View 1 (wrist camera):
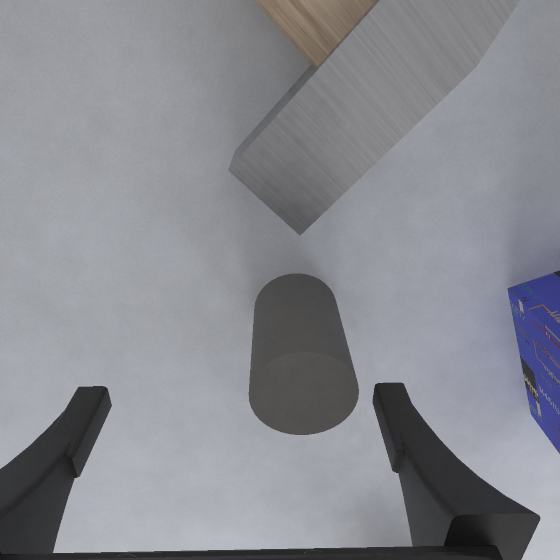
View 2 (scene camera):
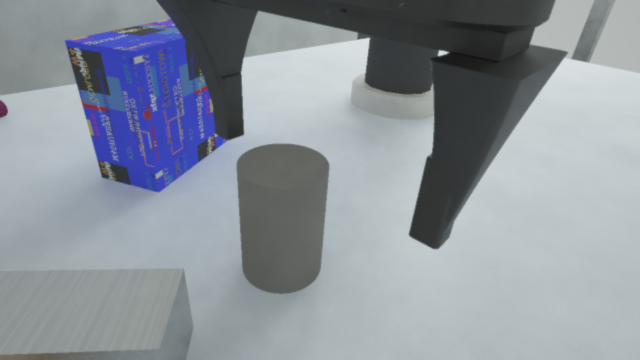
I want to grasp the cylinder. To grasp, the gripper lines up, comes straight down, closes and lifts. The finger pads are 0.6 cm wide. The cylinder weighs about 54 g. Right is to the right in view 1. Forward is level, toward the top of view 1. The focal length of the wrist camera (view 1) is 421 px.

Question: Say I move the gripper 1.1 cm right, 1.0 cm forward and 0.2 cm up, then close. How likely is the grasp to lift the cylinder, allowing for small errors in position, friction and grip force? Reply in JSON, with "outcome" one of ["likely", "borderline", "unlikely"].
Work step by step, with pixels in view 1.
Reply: Open fingertips: [138, 375] and [413, 372]
Their height above the table: 6.2 cm
Way in: clear.
Between the pads: nothing. They close 0.8 cm short of it.
Answer: {"outcome": "unlikely"}
